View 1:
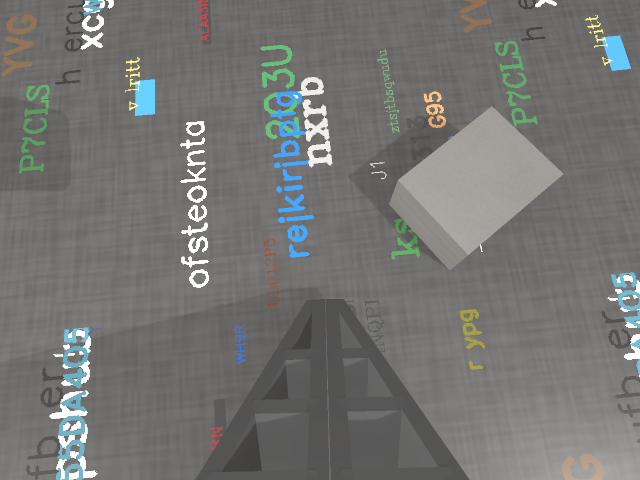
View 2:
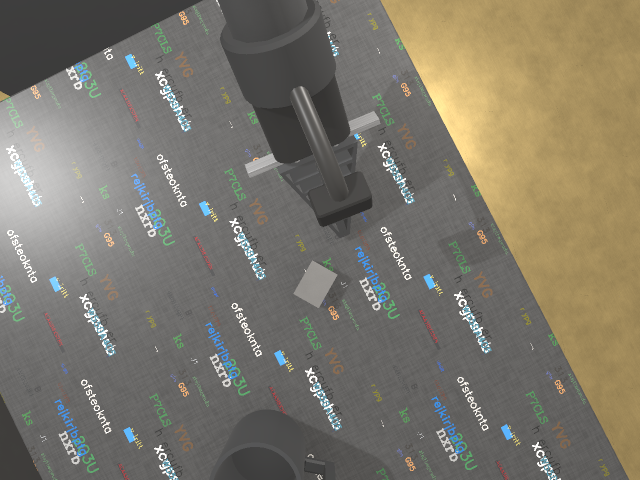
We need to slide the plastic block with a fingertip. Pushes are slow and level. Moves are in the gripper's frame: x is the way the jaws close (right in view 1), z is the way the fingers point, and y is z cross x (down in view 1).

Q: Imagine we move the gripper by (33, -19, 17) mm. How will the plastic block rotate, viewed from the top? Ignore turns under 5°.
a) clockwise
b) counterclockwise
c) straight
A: c

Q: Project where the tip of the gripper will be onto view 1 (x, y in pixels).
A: (434, 221)
